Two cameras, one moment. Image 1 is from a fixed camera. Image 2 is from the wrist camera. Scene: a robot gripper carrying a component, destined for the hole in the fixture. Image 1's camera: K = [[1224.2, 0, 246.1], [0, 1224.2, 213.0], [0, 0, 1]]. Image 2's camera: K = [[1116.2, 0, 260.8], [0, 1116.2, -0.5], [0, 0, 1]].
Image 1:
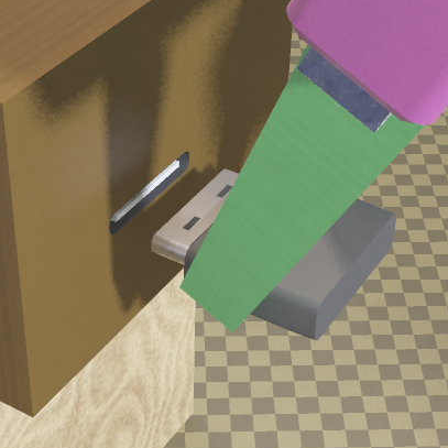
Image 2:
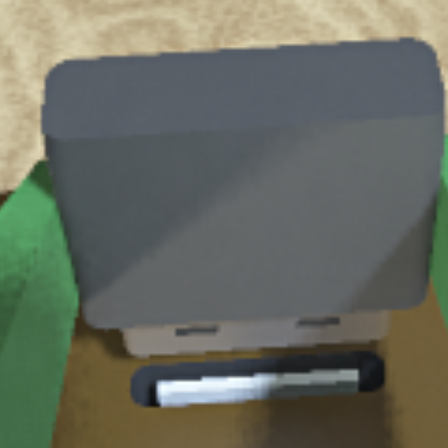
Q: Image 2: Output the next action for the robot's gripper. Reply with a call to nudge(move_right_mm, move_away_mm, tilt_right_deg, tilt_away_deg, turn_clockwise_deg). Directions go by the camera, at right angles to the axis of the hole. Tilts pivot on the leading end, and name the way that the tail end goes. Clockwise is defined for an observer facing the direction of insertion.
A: nudge(-0.3, -0.1, 0, 0, 0)
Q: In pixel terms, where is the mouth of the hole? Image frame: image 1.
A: (151, 191)
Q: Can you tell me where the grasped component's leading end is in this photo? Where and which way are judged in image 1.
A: (189, 208)
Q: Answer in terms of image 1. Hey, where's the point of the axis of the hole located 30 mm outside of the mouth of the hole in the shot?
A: (262, 236)
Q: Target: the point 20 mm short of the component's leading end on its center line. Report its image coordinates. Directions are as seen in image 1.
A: (265, 238)
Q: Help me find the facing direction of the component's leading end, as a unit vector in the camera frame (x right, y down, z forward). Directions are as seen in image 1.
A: [-0.86, -0.34, 0.38]
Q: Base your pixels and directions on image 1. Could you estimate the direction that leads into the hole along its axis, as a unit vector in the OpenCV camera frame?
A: [-0.86, -0.34, 0.38]
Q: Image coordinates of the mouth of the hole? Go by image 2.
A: (258, 378)
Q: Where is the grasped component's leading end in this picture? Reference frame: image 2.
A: (257, 330)
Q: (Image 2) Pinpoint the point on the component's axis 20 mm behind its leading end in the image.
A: (251, 230)
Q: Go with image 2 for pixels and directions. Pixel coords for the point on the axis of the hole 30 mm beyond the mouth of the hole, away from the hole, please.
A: (250, 236)
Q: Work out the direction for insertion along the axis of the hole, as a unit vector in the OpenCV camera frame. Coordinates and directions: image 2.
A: [0.03, 0.75, 0.66]
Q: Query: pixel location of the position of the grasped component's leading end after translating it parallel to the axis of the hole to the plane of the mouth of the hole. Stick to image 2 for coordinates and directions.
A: (260, 377)
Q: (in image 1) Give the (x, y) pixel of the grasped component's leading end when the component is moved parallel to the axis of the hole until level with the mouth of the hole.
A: (150, 193)
